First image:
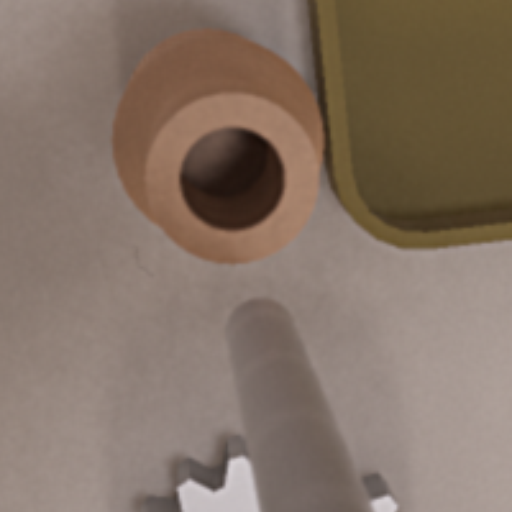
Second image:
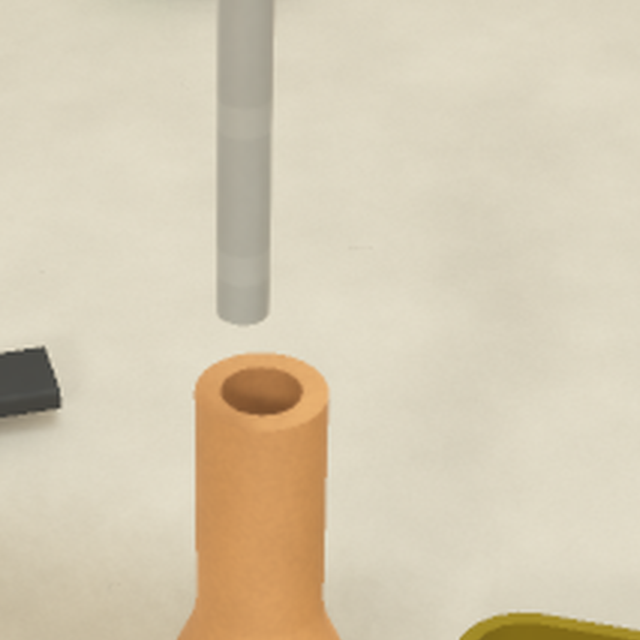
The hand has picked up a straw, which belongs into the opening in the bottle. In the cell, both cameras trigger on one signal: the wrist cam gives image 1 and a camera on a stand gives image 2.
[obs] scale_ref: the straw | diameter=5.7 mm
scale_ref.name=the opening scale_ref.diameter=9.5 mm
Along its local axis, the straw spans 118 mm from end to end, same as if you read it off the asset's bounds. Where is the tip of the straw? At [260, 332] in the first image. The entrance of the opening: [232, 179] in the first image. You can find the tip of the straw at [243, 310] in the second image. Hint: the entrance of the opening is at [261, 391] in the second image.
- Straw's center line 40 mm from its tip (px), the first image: [296, 450]
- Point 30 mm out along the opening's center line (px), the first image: [246, 217]
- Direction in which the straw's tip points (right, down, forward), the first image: [-0.18, -0.10, 0.98]
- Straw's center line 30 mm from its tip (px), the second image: [245, 64]
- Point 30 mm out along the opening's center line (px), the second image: [263, 167]
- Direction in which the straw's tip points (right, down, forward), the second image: [0.04, 0.83, 0.56]
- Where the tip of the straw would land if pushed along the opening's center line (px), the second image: [242, 446]
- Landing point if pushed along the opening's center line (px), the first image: [250, 297]
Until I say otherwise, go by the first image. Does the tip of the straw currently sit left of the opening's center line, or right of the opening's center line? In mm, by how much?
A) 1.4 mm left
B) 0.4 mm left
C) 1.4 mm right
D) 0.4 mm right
C
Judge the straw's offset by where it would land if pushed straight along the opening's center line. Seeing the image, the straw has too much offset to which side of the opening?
The right
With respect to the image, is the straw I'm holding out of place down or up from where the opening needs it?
down
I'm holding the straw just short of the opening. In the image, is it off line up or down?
down
